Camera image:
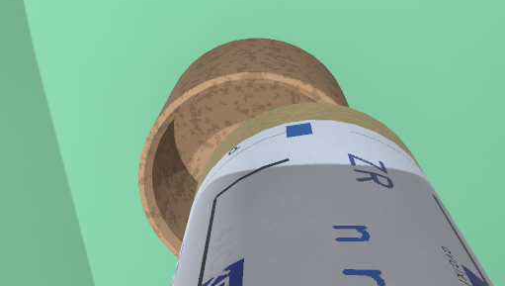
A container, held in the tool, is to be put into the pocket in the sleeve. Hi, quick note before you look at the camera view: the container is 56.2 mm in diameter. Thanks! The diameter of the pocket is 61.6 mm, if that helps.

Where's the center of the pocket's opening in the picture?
[255, 184]
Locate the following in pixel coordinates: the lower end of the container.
[310, 207]
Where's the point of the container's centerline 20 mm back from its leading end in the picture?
[317, 259]
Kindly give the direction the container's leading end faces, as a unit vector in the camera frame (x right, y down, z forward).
[-0.02, -0.24, 0.97]
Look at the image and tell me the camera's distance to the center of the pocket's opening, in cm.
15.8 cm
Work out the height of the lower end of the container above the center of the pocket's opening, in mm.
24.8 mm
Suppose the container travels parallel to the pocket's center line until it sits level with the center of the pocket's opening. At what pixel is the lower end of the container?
[303, 161]
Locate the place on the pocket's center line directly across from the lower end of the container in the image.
[253, 233]
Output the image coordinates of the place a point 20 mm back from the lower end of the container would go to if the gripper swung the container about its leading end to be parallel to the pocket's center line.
[317, 259]
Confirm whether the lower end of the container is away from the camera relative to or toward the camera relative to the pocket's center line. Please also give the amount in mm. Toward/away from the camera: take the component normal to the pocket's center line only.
Toward, 6.6 mm
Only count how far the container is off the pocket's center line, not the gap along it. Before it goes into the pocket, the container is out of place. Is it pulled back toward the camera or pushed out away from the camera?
Pulled back
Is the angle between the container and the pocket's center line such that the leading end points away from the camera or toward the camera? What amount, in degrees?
0 deg
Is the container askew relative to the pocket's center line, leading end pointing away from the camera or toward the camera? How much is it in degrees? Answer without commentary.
0 deg
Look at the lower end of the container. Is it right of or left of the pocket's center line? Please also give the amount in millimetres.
Right, 14.4 mm
